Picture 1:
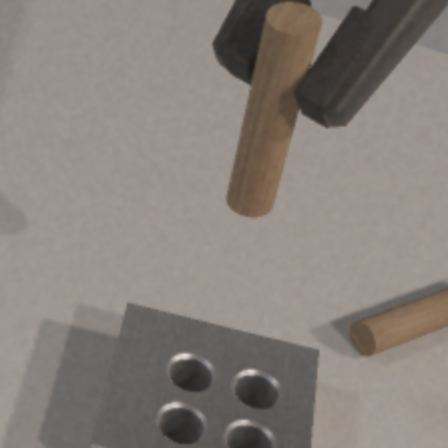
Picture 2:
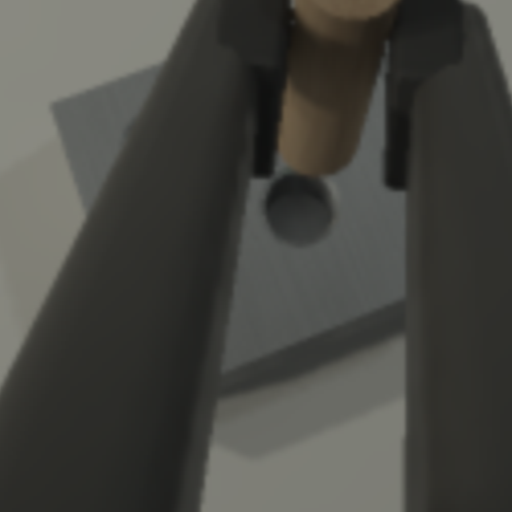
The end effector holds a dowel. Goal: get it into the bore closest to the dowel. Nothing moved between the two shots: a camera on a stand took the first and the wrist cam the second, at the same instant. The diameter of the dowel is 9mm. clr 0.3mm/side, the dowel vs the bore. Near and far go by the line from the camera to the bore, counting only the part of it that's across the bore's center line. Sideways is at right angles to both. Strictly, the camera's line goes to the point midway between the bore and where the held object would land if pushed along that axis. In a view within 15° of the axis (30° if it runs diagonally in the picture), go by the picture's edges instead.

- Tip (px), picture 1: [249, 200]
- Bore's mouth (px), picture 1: [191, 372]
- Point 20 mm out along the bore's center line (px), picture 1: [212, 311]
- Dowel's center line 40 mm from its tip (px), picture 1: [292, 26]
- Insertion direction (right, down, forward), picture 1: [-0.08, 0.68, 0.73]
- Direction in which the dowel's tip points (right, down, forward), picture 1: [0.00, 0.66, 0.76]
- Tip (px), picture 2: [317, 136]
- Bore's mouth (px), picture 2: [299, 205]
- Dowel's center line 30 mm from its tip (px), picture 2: [341, 24]
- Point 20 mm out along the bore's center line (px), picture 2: [302, 168]
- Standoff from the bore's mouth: 47.9 mm
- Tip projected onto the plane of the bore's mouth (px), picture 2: [306, 233]
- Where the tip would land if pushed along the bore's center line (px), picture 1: [195, 360]

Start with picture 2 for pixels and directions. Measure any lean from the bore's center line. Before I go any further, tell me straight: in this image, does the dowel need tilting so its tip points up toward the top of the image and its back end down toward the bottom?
Yes

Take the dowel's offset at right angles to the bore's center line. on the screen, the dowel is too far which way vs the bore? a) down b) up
a
